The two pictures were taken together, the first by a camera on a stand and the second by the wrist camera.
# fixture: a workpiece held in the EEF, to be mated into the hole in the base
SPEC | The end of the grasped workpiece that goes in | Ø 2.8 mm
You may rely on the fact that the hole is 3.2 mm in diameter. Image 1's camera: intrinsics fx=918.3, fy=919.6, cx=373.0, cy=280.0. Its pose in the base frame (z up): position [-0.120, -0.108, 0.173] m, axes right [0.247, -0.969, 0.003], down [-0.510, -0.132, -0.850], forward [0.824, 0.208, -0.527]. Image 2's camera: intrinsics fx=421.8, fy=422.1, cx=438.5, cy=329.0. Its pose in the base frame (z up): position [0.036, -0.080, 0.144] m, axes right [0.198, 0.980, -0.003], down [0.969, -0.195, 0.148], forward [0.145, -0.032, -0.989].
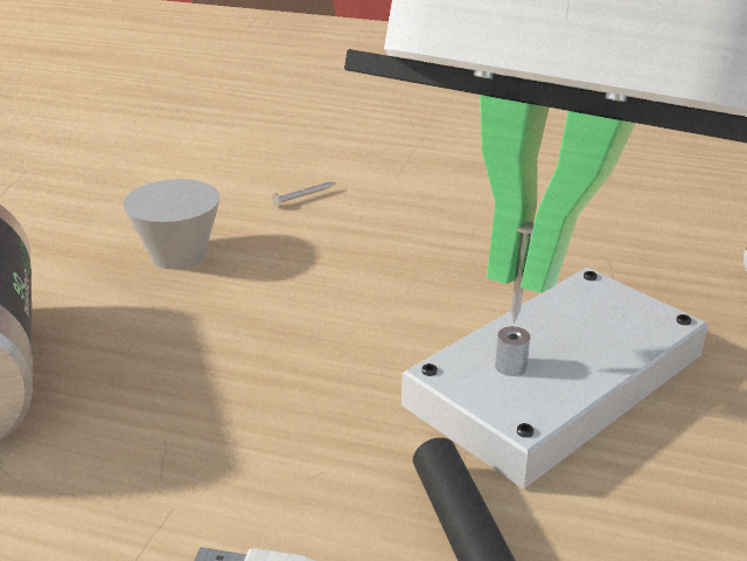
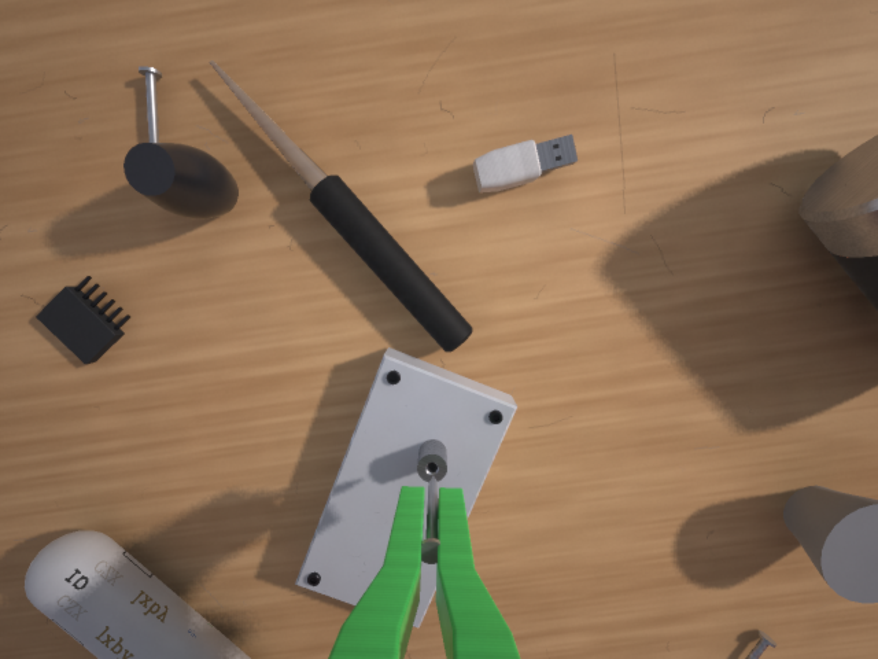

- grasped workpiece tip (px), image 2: (433, 476)
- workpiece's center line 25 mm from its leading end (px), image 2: (431, 538)
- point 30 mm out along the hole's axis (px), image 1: (523, 242)

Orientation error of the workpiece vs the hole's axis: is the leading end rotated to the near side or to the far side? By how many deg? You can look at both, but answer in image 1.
near side, 6°
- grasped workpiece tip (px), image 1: (514, 322)
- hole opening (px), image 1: (514, 335)
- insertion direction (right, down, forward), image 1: [0.00, 0.85, 0.53]
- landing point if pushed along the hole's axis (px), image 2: (433, 469)
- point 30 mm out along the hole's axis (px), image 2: (429, 530)
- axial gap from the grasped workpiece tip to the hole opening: 4 mm
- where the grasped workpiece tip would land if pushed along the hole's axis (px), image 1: (512, 334)
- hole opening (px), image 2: (432, 468)
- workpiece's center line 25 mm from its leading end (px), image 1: (524, 240)

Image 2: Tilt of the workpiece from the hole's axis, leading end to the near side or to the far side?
near side
